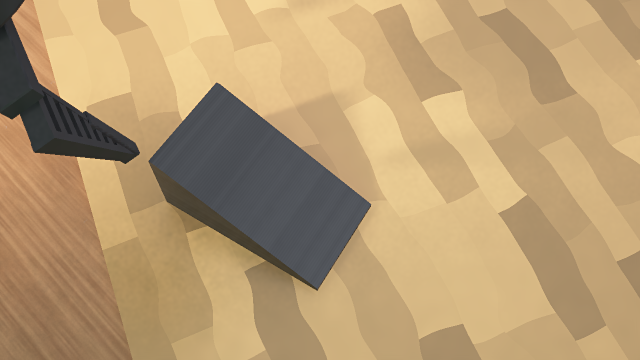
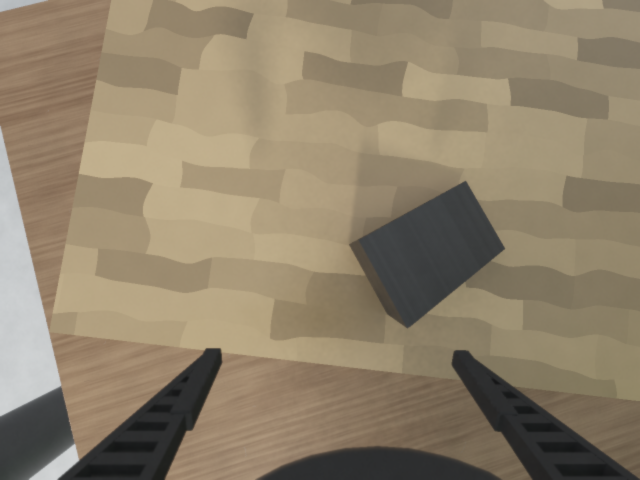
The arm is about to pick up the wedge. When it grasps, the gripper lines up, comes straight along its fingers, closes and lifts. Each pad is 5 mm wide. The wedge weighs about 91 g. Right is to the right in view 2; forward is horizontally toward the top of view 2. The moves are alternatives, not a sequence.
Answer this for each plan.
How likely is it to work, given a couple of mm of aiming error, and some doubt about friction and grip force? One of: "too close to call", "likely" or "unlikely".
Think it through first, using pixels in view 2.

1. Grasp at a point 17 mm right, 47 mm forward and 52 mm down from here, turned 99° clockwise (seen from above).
Open fingertips: (345, 327) and (370, 171)
Their height above the table: 18 mm
Way in: clear.
The fingers overlap it by 17 mm from their tips.
They meet a corner or a slope.
That's too steep for friction to hold.
Answer: unlikely

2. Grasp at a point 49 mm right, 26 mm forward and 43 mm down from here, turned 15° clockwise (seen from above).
Open fingertips: (338, 260) and (498, 306)
Their height above the table: 26 mm
Way in: clear.
The fingers overlap it by 16 mm from their tips.
They meet a corner or a slope.
That's too steep for friction to hold.
Answer: unlikely
